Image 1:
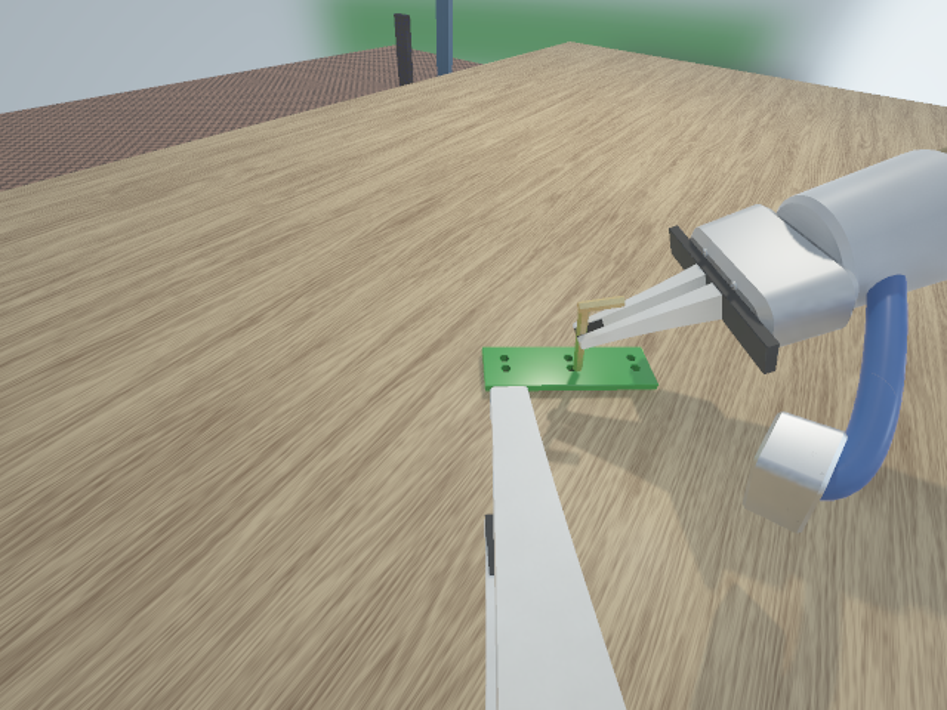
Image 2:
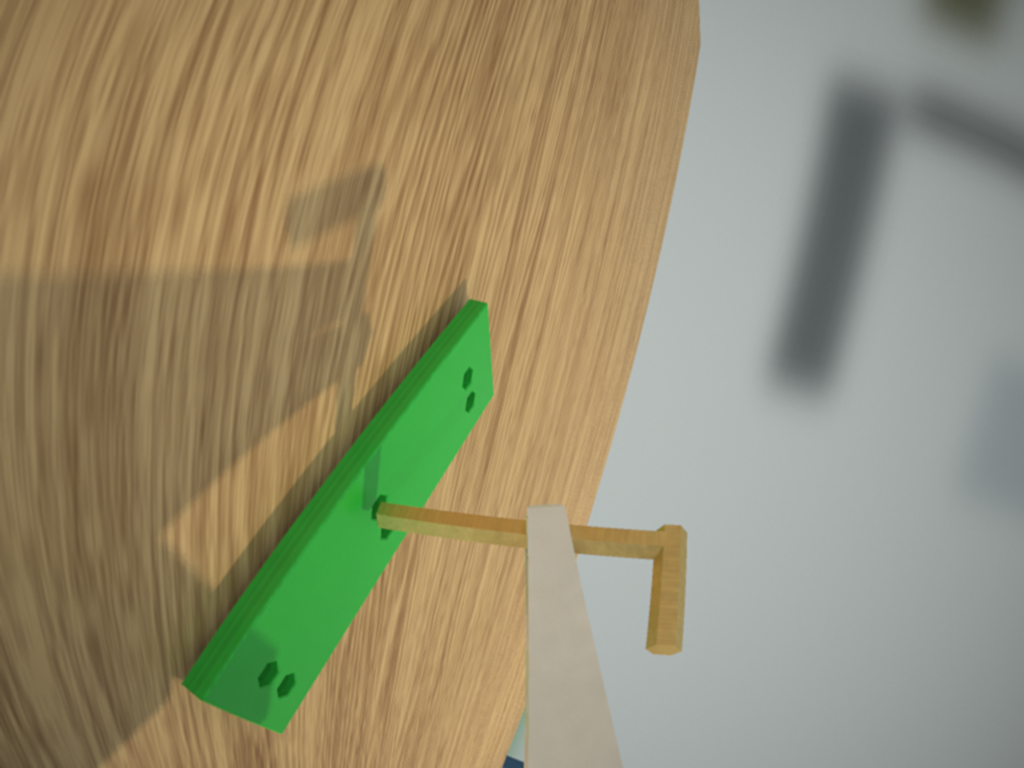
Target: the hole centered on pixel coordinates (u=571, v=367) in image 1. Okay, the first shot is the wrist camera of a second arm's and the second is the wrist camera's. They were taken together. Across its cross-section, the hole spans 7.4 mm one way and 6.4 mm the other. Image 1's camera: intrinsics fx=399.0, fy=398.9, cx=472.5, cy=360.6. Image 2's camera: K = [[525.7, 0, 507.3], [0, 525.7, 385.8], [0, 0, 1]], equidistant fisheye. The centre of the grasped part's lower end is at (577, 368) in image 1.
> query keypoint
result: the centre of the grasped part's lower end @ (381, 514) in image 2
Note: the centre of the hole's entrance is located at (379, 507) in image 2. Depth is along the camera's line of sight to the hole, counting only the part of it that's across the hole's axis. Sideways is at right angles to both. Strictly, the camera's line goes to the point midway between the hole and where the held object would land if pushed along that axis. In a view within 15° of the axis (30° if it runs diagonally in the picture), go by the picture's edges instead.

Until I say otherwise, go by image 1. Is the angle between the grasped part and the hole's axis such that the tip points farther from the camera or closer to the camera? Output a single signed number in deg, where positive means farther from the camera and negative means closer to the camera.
11.3
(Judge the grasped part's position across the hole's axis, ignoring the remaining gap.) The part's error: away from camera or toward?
Toward the camera.
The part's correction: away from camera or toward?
Away from the camera.
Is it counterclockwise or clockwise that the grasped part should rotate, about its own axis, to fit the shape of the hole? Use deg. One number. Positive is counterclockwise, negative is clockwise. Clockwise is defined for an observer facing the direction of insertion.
0.0
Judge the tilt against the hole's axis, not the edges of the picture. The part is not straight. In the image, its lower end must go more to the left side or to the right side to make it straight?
left
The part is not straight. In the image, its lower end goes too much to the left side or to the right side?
right
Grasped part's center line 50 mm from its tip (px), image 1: (582, 323)
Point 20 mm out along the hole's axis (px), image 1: (577, 348)
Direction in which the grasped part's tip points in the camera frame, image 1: [0.15, 0.58, 0.80]
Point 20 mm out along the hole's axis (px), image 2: (451, 537)
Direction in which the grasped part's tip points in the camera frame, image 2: [-0.97, -0.05, 0.25]
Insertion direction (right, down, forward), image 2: [-0.91, -0.27, 0.30]
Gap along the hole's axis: 3.5 mm
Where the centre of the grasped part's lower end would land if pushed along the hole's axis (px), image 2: (369, 509)
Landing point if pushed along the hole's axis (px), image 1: (576, 371)
